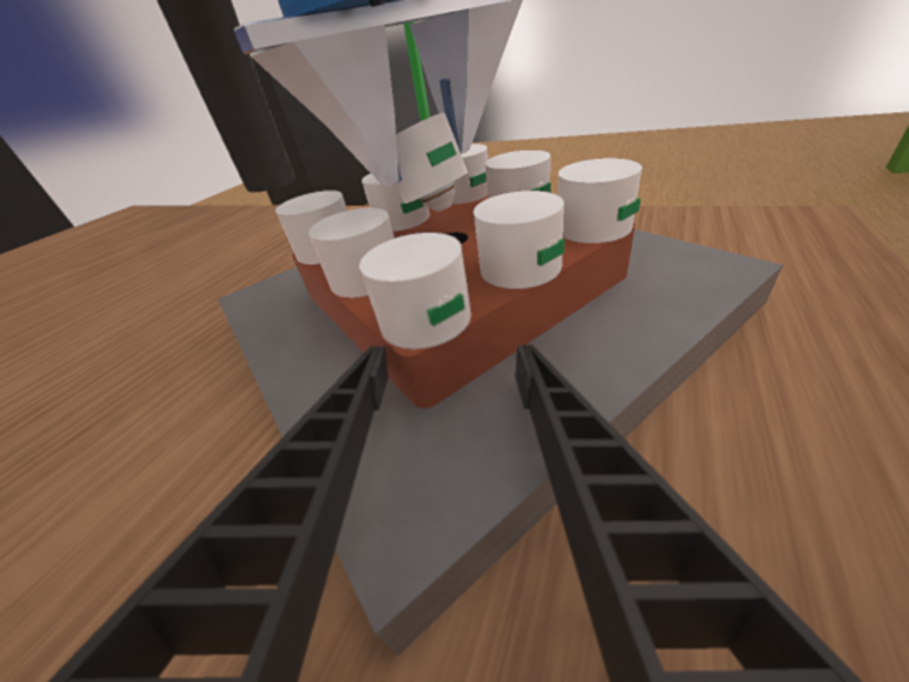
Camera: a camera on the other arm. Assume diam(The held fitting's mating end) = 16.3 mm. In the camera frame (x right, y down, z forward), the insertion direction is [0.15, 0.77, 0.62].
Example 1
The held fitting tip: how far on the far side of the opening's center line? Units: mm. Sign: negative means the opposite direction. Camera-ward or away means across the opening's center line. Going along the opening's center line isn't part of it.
1.7

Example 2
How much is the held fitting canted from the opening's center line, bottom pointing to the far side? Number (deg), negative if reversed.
-11.8

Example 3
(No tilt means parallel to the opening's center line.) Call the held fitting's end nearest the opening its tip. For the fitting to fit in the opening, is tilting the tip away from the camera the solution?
Yes

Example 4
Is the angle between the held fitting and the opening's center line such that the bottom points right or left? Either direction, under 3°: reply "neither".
Right

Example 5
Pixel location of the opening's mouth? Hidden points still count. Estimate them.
[450, 239]

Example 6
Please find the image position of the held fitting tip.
[444, 208]

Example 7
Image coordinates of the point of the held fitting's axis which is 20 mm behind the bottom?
[425, 163]

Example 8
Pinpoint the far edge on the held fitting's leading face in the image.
[444, 207]

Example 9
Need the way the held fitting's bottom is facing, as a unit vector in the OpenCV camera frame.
[0.41, 0.81, 0.42]

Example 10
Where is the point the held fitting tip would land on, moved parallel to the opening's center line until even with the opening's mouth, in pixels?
[449, 238]

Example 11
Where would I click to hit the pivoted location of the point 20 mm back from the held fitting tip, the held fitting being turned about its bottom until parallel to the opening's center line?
[436, 160]

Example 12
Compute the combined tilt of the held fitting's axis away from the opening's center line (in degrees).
19.1
